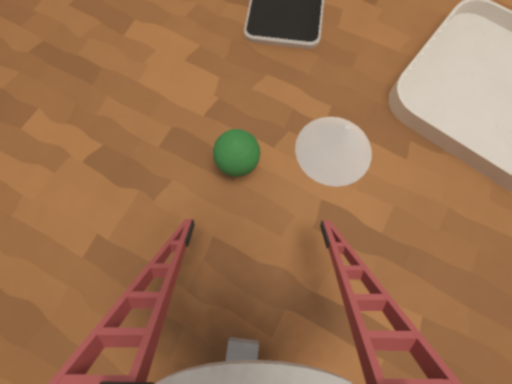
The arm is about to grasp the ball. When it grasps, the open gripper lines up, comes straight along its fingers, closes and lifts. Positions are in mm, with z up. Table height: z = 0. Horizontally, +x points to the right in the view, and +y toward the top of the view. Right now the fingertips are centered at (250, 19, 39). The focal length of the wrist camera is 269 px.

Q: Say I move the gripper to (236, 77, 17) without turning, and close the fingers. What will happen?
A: It's held firmly, and lifts cleanly.

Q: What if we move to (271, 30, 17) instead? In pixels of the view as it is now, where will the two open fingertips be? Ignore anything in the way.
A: (229, 212) and (340, 213)

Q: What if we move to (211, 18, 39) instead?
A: (136, 224) and (262, 225)

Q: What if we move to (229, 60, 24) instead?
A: (175, 172) and (285, 173)
